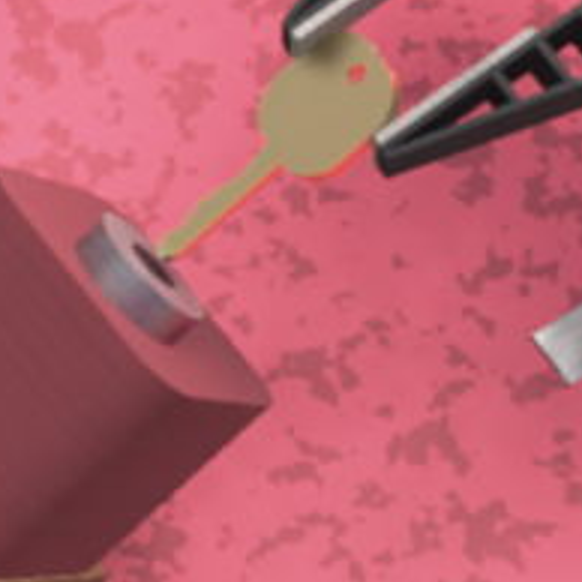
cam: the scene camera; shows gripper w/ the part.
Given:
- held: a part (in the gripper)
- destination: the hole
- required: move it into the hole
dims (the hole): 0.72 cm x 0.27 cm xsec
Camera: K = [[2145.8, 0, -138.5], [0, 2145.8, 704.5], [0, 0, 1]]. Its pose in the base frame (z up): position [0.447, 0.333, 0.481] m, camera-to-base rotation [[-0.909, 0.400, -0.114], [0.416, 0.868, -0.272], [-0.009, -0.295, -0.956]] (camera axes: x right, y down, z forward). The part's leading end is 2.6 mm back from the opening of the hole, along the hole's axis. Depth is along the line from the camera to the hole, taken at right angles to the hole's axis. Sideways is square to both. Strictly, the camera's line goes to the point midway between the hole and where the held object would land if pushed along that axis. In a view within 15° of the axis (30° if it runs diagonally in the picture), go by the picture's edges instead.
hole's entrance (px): [153, 265]
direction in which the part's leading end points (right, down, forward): [-0.68, 0.57, 0.45]
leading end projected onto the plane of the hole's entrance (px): [151, 265]

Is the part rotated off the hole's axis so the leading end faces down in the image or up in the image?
up

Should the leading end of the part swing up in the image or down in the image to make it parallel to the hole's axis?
down

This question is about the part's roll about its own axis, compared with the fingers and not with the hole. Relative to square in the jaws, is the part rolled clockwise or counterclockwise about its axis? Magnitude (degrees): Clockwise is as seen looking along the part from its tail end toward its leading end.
Hard to tell from this view: somewhere between 26.0 degrees clockwise and 17.0 degrees counterclockwise. A closer look or another angle would help.

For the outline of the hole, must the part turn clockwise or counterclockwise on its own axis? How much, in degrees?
Unclear from this view: somewhere between 12.0 degrees counterclockwise and 55.0 degrees counterclockwise. A closer look or another angle would help.

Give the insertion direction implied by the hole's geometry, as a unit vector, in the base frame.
[0.80, 0.14, -0.59]

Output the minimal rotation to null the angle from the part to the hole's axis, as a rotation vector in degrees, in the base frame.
[2, 0, 2]

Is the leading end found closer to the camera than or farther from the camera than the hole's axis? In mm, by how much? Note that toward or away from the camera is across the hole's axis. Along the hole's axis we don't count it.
Can't tell exactly from this view: probably between 4.0 mm closer and 8.0 mm farther. I'd look again from closer, or from another side.

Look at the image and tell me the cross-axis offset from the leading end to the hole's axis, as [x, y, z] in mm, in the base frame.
[-0.9, -0.2, -1.3]

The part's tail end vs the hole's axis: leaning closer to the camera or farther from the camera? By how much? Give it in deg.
1.4 degrees closer
